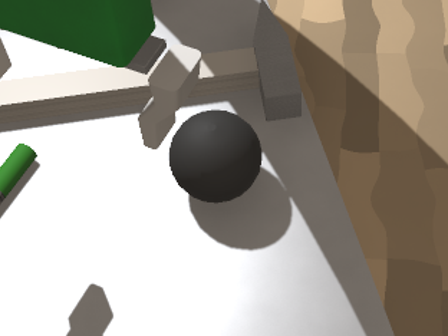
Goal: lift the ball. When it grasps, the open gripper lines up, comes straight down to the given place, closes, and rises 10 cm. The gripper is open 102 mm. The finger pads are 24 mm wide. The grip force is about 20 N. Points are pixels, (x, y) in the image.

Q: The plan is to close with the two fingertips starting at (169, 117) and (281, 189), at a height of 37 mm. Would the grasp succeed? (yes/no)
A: yes
